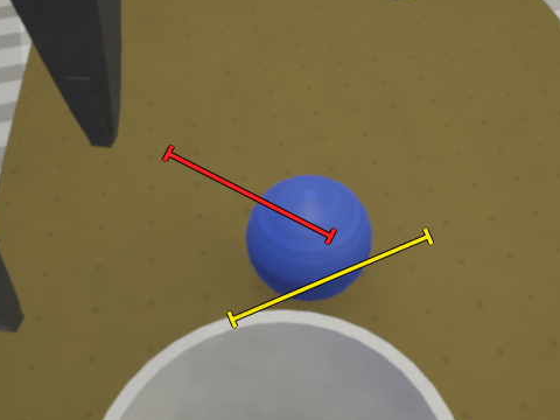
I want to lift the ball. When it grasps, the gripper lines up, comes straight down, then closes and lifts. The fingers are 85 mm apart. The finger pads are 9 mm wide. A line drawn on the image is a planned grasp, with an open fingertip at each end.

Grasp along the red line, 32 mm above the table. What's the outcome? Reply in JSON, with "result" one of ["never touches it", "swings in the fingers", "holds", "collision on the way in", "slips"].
{"result": "collision on the way in"}
